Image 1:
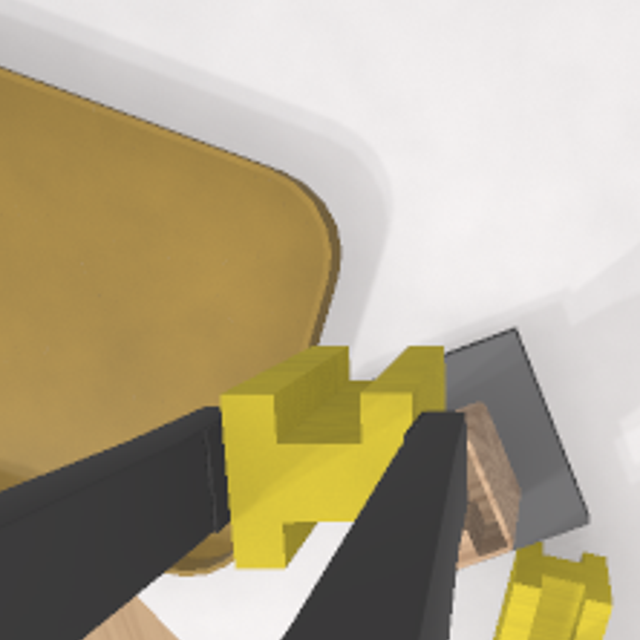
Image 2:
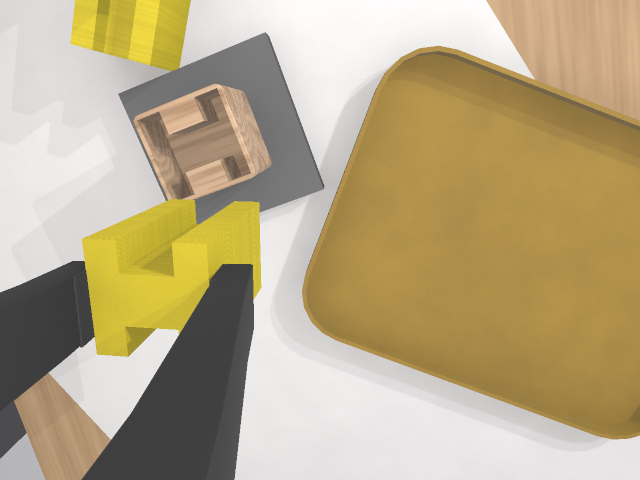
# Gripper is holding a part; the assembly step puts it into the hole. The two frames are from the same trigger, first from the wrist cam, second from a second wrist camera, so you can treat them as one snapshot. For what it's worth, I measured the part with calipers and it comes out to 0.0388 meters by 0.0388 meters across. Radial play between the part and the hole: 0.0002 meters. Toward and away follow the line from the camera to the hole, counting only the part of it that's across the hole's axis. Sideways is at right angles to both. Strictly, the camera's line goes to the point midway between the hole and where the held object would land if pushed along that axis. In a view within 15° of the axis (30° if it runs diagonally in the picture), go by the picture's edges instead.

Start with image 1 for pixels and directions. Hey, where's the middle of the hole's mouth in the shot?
(433, 515)
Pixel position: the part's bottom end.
(381, 409)
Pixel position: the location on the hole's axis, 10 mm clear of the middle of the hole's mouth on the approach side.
(427, 528)
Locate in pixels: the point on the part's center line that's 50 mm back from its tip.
(339, 461)
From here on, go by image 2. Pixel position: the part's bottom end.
(216, 244)
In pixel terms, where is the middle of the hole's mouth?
(194, 147)
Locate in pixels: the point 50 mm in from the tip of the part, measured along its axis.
(169, 285)
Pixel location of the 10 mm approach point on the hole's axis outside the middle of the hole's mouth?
(187, 148)
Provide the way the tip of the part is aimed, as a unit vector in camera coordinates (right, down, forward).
[0.11, -0.27, 0.96]
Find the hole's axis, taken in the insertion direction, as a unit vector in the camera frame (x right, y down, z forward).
[0.06, -0.25, 0.97]
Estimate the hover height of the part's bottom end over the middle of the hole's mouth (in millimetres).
13.7 mm
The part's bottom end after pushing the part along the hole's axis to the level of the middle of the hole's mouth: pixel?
(224, 236)
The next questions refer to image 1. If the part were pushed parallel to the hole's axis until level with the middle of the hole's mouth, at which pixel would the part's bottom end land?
(391, 397)
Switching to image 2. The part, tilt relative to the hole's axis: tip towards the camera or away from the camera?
towards
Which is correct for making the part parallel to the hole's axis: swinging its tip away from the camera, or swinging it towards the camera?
away
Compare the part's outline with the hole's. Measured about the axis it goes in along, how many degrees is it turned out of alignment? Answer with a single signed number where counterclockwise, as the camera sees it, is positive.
-21 degrees
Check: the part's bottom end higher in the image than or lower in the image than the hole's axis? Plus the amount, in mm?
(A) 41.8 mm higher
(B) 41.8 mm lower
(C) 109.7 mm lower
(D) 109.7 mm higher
B
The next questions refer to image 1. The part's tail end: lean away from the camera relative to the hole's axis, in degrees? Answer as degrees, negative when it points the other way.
-3
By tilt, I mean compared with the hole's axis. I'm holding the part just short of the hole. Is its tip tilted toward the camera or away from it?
Away from the camera.
